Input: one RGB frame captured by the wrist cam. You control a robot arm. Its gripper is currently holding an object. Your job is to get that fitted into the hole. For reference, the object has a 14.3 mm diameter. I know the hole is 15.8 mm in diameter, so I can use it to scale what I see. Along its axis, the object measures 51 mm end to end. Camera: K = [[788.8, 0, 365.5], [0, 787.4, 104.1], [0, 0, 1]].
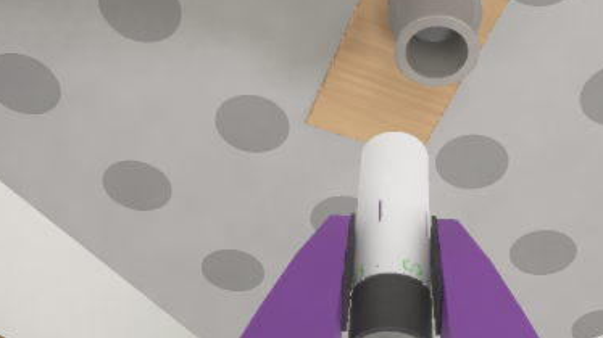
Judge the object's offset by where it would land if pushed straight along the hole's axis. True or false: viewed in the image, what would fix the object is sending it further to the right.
True
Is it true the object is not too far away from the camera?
No
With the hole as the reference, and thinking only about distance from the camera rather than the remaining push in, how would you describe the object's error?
Further from the camera than the target
